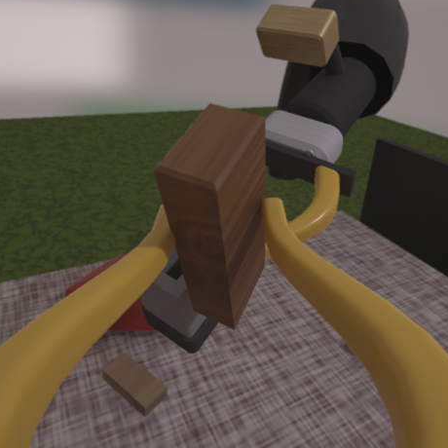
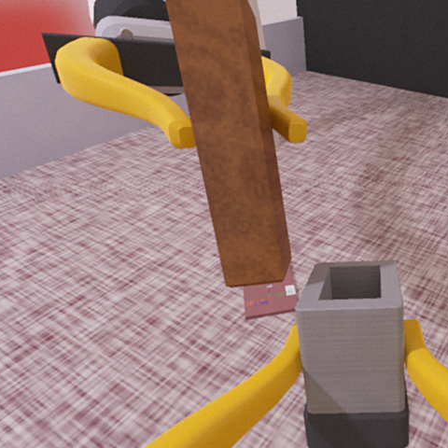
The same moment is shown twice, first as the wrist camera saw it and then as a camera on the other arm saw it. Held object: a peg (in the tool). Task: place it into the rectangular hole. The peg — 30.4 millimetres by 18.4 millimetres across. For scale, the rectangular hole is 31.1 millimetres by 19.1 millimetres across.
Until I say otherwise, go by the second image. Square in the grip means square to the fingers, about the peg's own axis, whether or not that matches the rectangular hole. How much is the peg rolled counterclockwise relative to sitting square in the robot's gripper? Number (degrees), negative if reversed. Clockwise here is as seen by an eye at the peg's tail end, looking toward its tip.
-26.9
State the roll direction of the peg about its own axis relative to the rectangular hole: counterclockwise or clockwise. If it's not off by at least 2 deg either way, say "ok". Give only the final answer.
Counterclockwise
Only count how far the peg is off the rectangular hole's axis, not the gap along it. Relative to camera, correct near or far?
Near
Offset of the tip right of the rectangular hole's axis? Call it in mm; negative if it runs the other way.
-30.2
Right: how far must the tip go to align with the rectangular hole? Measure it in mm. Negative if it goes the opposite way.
+30.2
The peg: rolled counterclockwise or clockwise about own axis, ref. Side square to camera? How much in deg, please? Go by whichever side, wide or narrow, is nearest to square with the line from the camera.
Clockwise, 10.9 deg
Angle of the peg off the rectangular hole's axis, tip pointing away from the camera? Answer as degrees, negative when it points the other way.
-3.9
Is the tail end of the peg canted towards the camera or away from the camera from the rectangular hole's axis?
Away
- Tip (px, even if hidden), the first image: (230, 288)
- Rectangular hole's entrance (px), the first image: (182, 246)
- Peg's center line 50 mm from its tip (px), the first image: (221, 215)
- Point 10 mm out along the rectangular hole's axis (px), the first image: (179, 232)
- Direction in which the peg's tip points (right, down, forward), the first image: [0.07, 0.71, 0.70]
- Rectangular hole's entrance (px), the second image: (352, 280)
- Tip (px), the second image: (263, 273)
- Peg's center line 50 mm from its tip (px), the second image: (236, 121)
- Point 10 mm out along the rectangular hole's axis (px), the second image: (350, 252)
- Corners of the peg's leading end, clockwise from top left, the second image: (247, 266), (289, 261), (281, 282), (231, 287)
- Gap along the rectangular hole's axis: 1.4 mm
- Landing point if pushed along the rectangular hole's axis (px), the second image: (263, 276)
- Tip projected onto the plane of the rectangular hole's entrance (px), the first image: (230, 290)
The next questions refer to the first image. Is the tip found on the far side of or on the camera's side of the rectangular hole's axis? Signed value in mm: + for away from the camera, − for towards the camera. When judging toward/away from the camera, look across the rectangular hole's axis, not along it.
-27.9
